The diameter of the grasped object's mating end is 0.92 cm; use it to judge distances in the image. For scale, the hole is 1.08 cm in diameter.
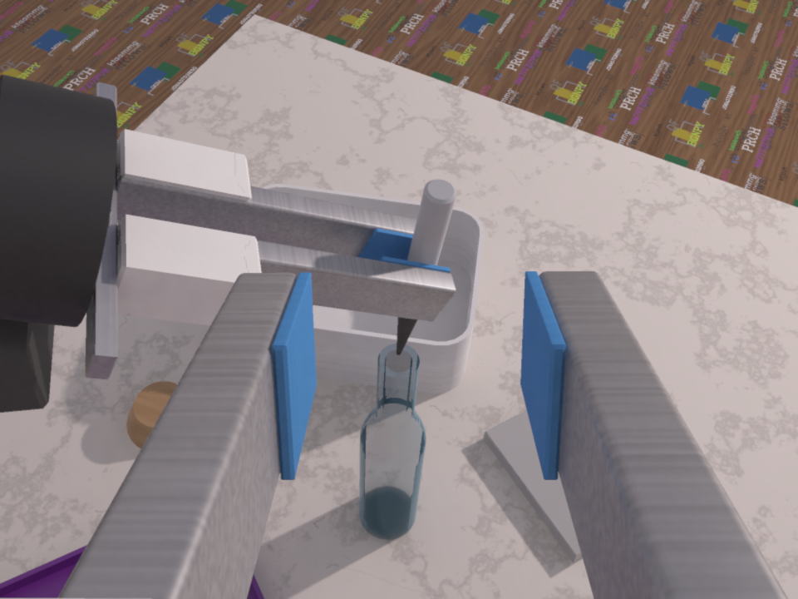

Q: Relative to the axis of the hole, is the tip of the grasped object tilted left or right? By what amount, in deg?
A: 6° left

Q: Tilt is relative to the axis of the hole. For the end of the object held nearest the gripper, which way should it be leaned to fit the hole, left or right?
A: left

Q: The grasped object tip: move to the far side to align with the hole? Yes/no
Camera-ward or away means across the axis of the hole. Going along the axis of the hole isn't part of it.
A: No

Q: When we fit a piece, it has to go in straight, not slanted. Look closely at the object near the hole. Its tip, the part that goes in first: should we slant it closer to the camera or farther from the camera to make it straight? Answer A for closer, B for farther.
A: A

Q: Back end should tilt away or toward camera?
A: away

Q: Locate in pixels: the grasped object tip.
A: (398, 353)

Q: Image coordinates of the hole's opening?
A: (398, 360)

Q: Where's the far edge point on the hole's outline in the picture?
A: (399, 349)

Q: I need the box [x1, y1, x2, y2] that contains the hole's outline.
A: [384, 349, 412, 372]

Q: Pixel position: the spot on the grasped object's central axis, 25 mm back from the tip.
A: (407, 317)

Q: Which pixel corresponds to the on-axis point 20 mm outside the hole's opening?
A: (400, 330)

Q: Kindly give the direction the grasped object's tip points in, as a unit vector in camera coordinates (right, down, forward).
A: [-0.13, 0.56, 0.81]

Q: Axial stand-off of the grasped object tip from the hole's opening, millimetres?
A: 3.0 mm

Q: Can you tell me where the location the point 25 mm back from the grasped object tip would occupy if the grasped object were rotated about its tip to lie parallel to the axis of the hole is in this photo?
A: (401, 314)

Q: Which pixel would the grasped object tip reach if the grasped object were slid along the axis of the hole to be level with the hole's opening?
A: (398, 357)
